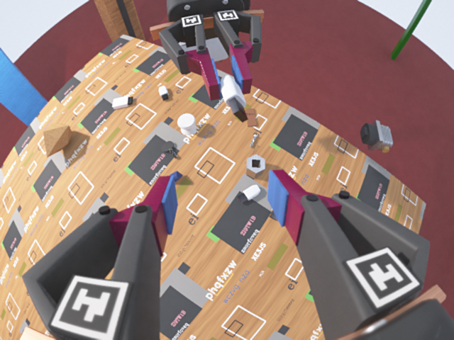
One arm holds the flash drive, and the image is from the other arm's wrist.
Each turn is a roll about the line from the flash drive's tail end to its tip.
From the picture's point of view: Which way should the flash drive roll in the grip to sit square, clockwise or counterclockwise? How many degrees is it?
Clockwise, 30°

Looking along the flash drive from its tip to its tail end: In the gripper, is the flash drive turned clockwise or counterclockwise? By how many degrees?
Counterclockwise, 30°
